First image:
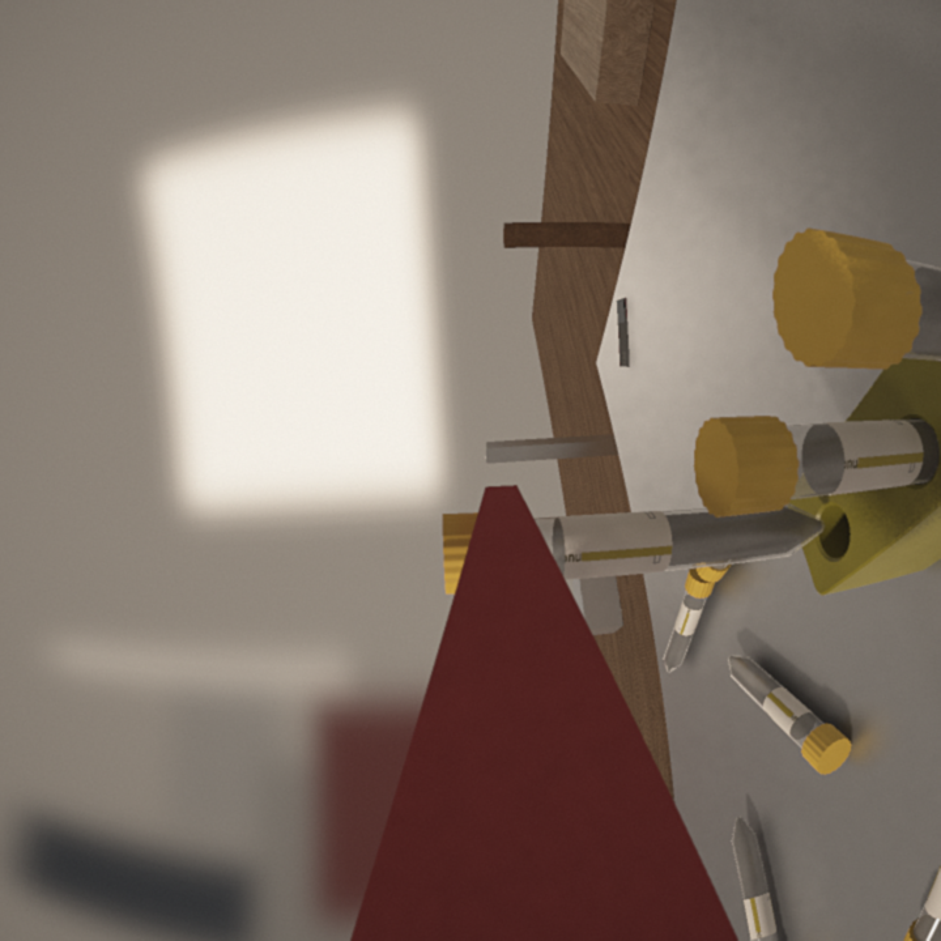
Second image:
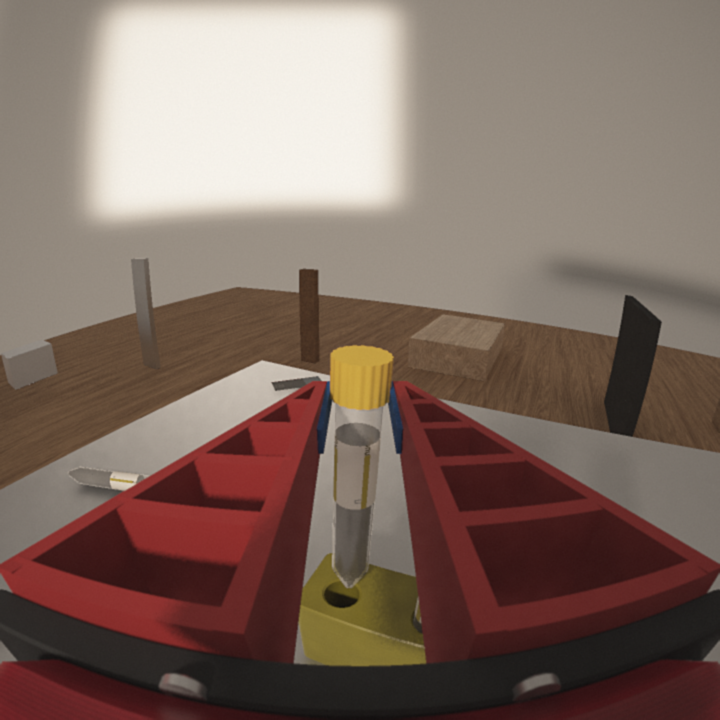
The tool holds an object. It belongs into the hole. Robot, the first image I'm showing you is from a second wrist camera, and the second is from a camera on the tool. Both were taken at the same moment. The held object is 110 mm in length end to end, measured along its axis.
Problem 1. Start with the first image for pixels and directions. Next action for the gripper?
Move the object 2.5 mm toward the bottom of the picture and 2.2 mm further from the camera. Then push it straight in.
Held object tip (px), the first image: (820, 525)
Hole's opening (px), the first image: (831, 532)
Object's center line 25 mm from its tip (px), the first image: (754, 532)
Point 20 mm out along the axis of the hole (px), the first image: (781, 540)
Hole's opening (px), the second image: (341, 592)
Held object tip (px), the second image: (349, 584)
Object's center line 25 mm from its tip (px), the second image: (351, 549)
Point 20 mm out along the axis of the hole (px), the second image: (341, 566)
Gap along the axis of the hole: 6.1 mm
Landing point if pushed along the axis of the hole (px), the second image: (349, 592)
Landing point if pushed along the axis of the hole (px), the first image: (835, 523)
